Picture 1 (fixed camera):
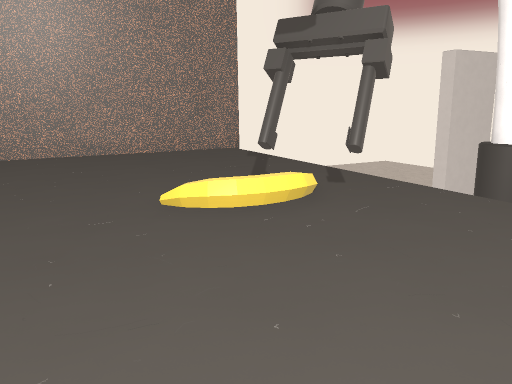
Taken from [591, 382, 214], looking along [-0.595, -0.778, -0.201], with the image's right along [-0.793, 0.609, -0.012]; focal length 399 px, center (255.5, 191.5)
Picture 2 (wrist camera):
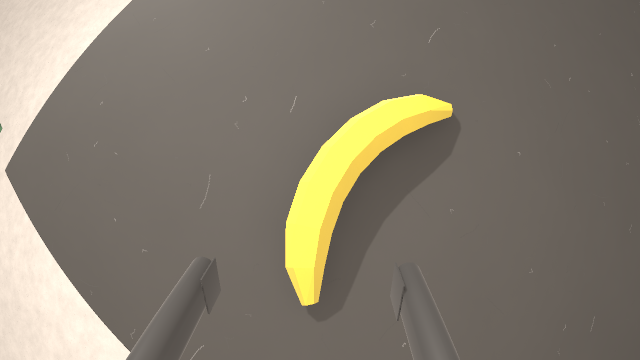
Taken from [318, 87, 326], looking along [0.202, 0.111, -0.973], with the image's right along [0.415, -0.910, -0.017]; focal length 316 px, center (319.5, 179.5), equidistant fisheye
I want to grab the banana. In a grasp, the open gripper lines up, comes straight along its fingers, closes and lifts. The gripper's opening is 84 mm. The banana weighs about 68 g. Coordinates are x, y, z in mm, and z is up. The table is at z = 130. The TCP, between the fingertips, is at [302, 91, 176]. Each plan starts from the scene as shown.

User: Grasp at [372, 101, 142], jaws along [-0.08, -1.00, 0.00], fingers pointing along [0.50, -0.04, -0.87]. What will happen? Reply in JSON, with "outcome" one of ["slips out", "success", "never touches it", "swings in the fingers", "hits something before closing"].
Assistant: {"outcome": "success"}

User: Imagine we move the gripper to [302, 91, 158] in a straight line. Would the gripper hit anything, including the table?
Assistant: No

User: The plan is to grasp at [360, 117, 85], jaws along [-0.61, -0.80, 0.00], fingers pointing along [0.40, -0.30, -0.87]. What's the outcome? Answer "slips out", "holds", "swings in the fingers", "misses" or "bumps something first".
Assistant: bumps something first
